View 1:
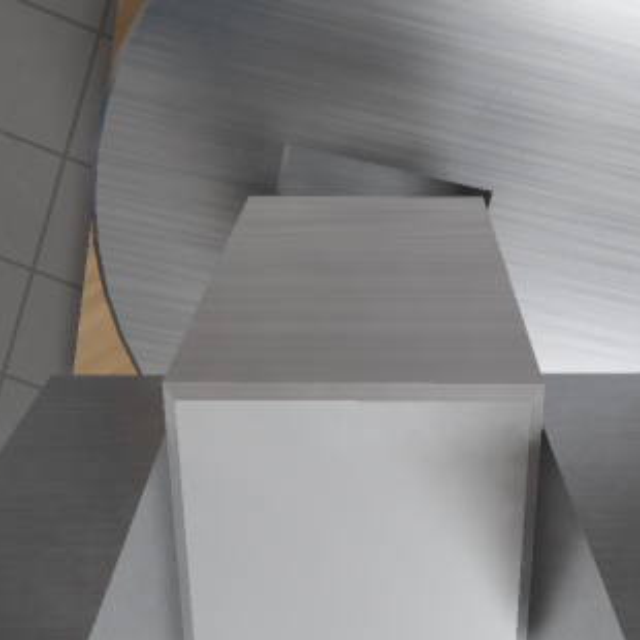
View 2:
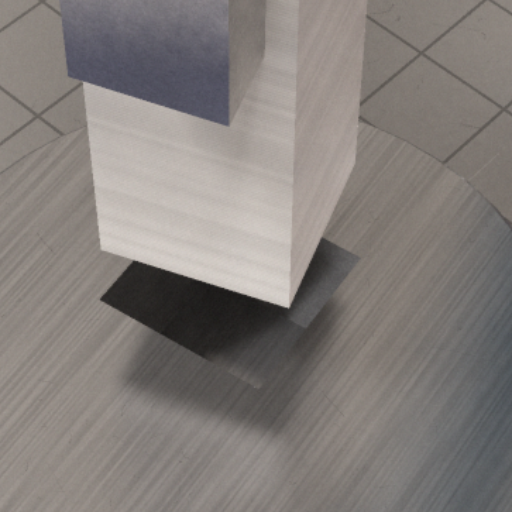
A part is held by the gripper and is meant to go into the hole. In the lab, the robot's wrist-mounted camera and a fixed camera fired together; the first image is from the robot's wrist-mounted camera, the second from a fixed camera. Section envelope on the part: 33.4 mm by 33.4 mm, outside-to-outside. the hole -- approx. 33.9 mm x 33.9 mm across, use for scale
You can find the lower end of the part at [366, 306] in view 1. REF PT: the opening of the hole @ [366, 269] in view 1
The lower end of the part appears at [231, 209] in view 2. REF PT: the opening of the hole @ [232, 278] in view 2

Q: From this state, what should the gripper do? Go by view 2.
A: Twist the part 12.6° clockwise, as seen from its rear end. Then guide it straight in.

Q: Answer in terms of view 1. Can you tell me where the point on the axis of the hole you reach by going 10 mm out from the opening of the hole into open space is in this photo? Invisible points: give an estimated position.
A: [366, 286]

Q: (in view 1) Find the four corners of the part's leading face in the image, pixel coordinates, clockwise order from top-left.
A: [258, 202], [473, 203], [465, 403], [266, 402]

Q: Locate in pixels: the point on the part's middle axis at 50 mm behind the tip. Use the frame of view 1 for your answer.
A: [359, 443]

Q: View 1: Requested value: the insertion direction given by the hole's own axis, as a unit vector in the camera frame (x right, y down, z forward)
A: [-0.01, -0.44, 0.90]

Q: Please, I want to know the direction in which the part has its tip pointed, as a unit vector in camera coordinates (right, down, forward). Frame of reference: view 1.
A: [0.00, -0.45, 0.89]

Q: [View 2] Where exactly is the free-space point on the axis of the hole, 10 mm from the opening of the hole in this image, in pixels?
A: [231, 245]

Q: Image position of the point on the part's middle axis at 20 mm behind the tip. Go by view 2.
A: [230, 133]

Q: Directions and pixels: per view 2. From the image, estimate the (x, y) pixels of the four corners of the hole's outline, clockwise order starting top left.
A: [207, 176], [361, 258], [258, 388], [99, 299]

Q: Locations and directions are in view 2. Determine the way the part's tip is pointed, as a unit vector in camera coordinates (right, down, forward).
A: [-0.08, 0.58, 0.81]

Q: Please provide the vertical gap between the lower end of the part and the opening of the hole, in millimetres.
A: 20.2 mm

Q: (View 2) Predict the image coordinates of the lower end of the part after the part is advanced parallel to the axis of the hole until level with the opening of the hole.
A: [231, 278]

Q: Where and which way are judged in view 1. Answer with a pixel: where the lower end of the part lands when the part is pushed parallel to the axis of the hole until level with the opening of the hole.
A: [366, 270]

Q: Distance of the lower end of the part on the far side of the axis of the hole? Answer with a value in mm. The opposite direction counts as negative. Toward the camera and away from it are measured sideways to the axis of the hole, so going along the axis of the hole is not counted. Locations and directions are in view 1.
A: 0.1

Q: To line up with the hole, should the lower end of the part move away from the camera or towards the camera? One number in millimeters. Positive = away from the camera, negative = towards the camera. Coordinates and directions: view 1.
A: -0.1
